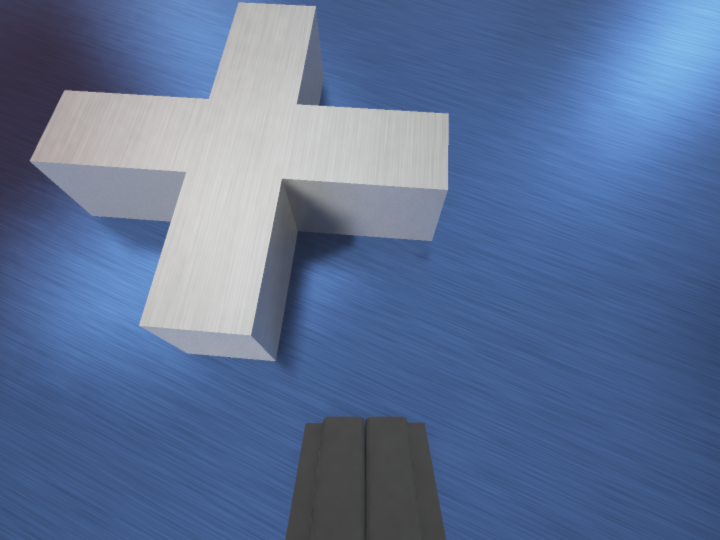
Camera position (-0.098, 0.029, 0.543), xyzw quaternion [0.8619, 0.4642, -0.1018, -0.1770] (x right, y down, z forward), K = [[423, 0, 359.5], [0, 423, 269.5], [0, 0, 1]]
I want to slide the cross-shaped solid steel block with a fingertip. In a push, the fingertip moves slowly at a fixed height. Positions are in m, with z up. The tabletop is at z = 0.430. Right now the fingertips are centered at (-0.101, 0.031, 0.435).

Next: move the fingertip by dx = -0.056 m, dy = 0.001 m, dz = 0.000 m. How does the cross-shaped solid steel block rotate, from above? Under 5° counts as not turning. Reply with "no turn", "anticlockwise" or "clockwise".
clockwise
